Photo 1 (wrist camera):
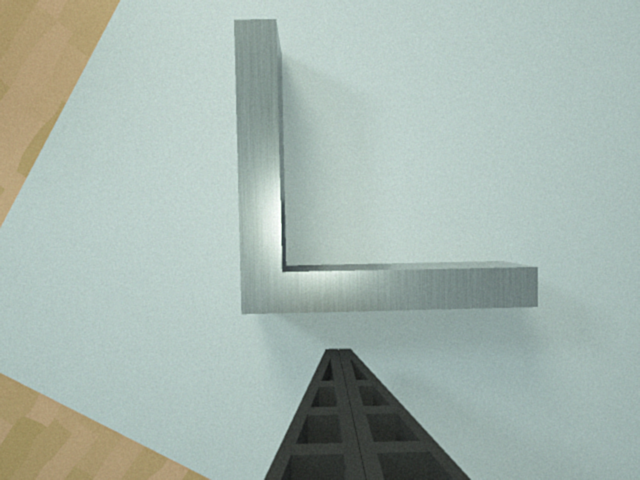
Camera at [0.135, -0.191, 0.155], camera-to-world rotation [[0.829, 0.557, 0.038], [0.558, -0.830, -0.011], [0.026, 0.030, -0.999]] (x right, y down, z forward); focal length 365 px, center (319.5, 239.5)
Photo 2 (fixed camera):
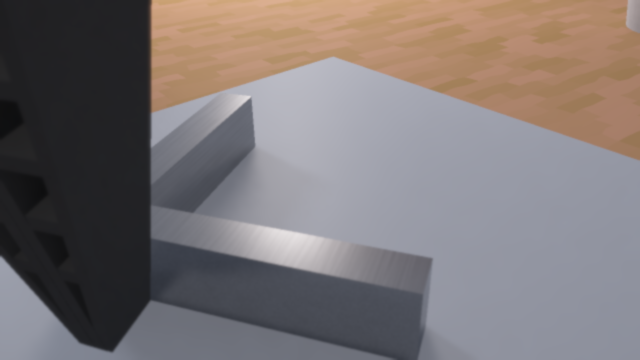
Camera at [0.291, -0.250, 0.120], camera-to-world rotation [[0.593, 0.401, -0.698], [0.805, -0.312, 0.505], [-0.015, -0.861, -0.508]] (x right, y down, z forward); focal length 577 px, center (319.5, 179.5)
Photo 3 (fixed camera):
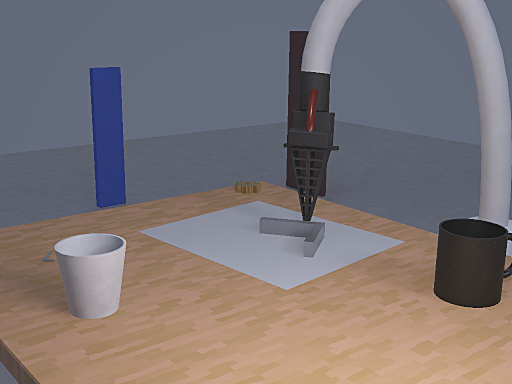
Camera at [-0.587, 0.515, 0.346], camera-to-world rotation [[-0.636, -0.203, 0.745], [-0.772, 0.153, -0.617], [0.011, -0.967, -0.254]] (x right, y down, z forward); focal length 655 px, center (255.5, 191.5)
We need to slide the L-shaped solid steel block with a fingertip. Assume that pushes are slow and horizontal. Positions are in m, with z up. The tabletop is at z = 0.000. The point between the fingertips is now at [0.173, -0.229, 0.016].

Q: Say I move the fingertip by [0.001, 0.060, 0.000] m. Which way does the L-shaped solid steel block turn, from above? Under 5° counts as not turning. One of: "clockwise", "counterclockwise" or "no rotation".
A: counterclockwise

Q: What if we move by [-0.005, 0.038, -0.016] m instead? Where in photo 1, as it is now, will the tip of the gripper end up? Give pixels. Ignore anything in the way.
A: [376, 274]

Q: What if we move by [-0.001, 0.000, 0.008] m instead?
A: [338, 376]
